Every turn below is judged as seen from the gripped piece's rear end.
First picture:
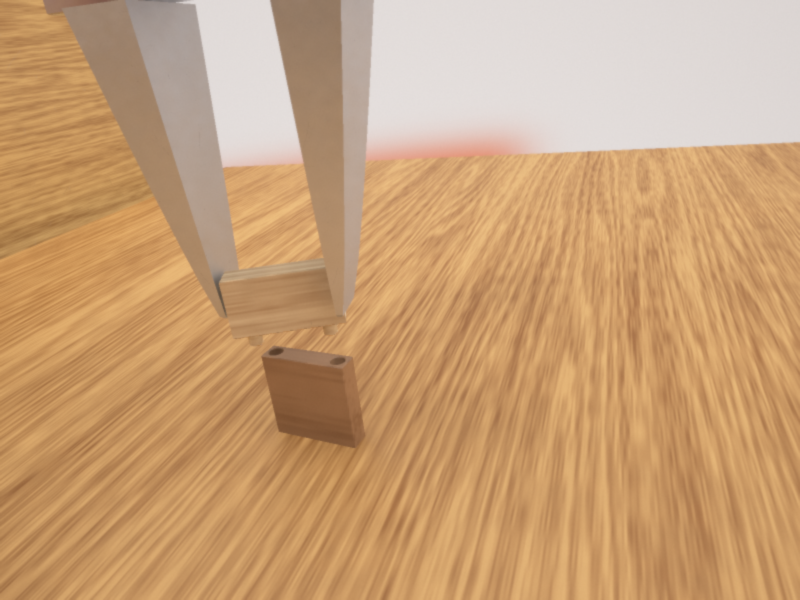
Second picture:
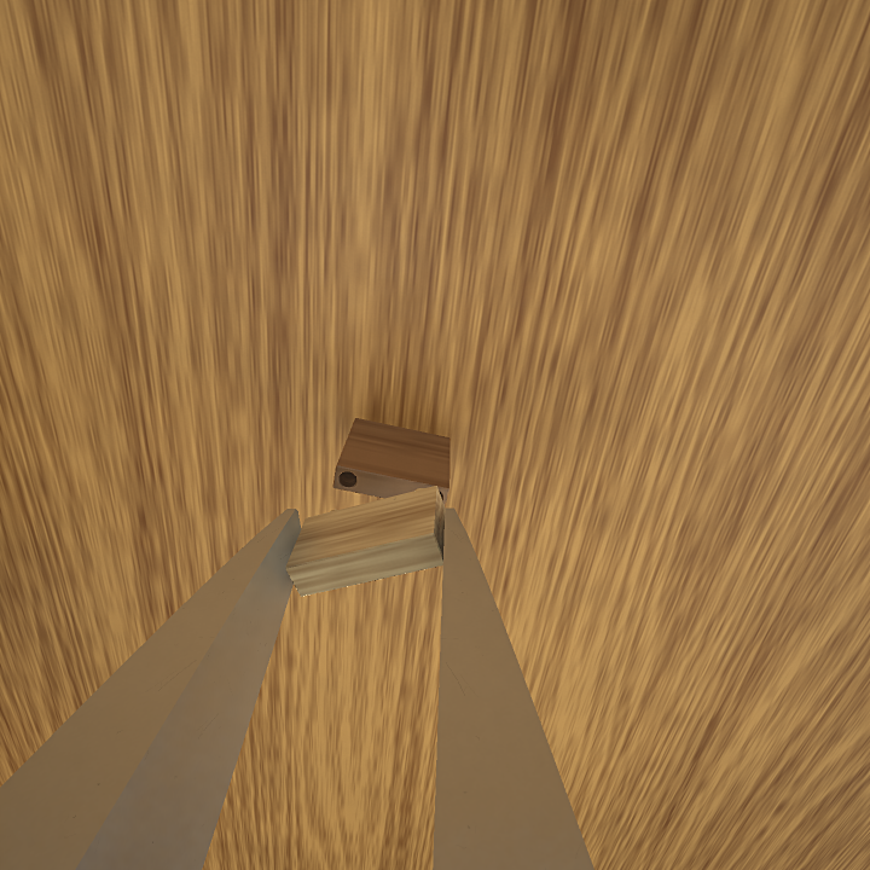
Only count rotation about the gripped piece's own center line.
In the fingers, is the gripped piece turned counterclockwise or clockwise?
Counterclockwise
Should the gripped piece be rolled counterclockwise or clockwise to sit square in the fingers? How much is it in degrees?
16.0 deg clockwise
